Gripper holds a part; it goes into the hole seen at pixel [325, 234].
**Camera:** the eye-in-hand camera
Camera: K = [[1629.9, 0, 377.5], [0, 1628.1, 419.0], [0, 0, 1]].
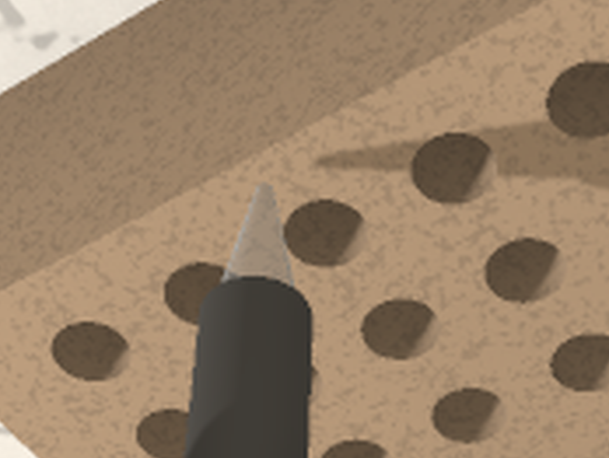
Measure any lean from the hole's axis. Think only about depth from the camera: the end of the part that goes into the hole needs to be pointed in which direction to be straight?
Away from the camera
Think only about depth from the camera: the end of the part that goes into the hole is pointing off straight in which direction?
Toward the camera
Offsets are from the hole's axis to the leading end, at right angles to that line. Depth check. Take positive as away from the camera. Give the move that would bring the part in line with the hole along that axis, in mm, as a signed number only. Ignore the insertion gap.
+8.3
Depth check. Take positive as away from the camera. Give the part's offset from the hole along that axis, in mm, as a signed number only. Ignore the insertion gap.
-8.3
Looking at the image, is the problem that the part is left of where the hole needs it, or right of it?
It's left of it.
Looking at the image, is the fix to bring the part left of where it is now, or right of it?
The fix is to bring it right.
